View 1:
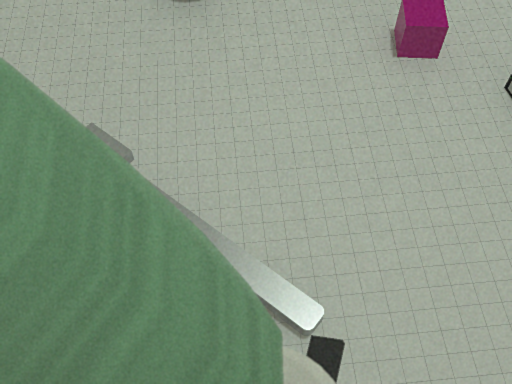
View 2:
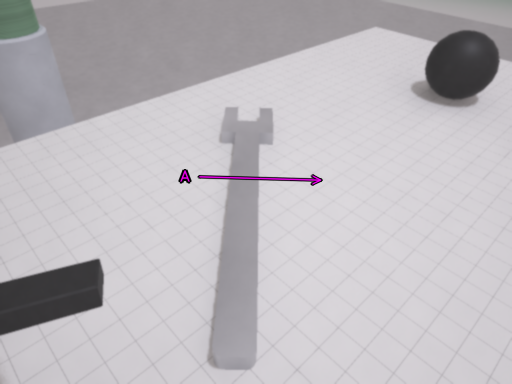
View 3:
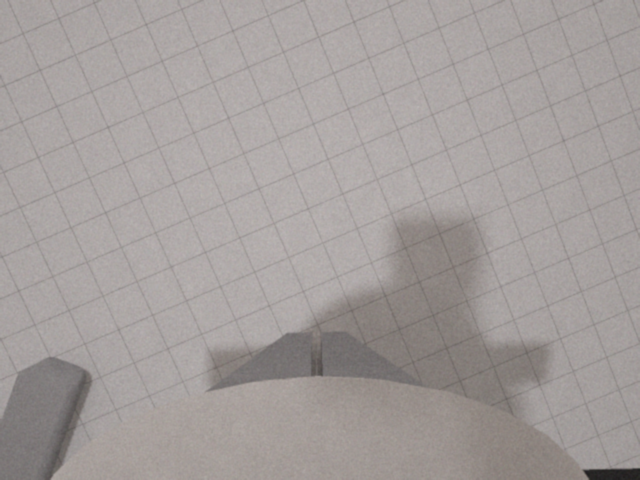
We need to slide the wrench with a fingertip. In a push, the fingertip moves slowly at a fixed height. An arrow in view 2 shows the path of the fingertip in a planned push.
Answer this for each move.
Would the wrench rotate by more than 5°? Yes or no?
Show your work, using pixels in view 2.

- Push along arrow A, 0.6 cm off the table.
Center of mass: (244, 183)
Path: (199, 176) to (320, 180)
Looking along the push, its line passes 0.6 cm left of the center of mass.
Pushing on the left turns it clockwise.
Answer: Yes
